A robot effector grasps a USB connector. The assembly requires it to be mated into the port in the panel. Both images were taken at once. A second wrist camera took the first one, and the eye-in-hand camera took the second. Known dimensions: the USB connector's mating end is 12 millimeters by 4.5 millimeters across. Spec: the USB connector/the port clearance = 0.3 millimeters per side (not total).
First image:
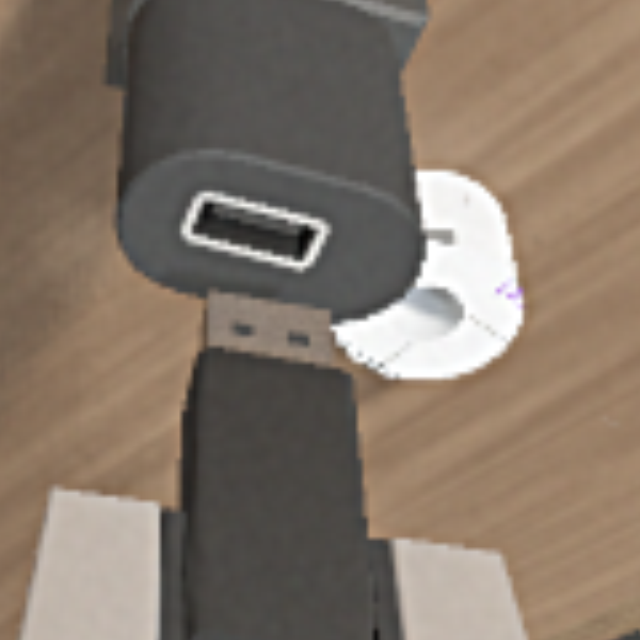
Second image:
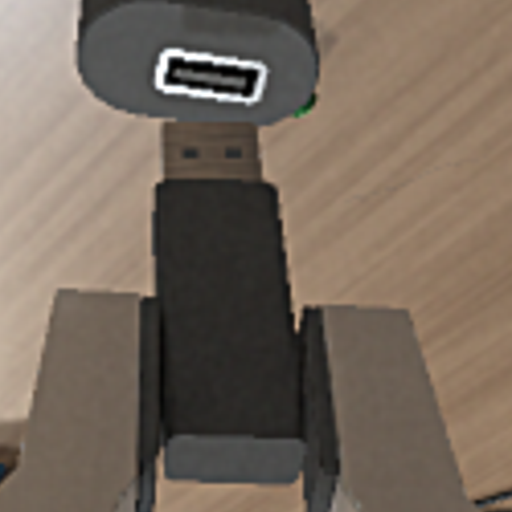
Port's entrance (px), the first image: (254, 230)
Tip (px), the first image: (264, 317)
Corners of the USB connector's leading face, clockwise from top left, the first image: (208, 288), (330, 309), (320, 345), (200, 325)
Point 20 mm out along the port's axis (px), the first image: (258, 367)
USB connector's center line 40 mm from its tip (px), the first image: (271, 622)
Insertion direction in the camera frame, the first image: [0.10, -0.64, 0.76]
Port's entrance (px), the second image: (211, 76)
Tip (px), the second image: (207, 133)
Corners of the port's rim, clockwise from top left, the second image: (168, 55), (261, 68), (252, 97), (161, 84)
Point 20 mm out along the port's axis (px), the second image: (216, 173)
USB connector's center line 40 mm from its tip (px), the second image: (229, 406)
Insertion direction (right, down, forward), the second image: [0.09, -0.59, 0.80]
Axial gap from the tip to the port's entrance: 13 mm
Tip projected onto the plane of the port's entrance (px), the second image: (204, 74)
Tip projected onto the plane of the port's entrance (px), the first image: (261, 234)
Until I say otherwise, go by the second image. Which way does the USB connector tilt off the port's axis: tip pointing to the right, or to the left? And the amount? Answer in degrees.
Left, 1°
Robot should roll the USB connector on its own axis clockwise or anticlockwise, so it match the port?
clockwise
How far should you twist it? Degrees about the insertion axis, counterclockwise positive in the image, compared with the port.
-7
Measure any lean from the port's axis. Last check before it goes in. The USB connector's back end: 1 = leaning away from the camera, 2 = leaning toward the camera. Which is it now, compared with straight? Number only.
1
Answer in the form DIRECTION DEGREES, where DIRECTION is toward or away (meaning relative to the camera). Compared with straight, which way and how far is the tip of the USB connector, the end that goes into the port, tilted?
toward 7
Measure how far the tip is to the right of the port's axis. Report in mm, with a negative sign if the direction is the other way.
-1
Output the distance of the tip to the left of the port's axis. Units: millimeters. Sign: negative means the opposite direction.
+1
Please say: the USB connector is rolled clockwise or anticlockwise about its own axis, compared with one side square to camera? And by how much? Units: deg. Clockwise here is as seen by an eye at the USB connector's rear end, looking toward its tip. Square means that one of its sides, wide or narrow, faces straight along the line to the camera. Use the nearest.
Clockwise, 8°
